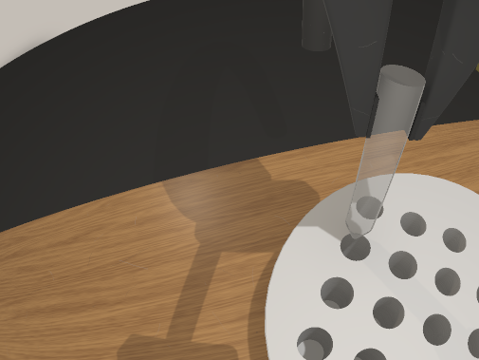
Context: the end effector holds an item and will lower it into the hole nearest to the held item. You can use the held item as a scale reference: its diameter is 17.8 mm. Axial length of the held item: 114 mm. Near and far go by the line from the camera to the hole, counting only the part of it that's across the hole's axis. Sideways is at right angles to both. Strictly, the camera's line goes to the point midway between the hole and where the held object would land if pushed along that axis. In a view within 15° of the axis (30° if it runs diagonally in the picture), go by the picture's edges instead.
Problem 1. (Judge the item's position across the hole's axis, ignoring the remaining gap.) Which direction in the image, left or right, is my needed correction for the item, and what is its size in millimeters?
Right, 3 mm
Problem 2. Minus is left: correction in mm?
3 mm
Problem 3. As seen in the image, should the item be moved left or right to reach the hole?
Right
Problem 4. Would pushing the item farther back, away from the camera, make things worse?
Yes
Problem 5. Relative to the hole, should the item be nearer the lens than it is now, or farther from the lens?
Nearer
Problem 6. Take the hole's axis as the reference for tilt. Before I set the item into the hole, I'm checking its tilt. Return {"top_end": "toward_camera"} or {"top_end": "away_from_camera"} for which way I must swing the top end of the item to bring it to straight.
{"top_end": "toward_camera"}
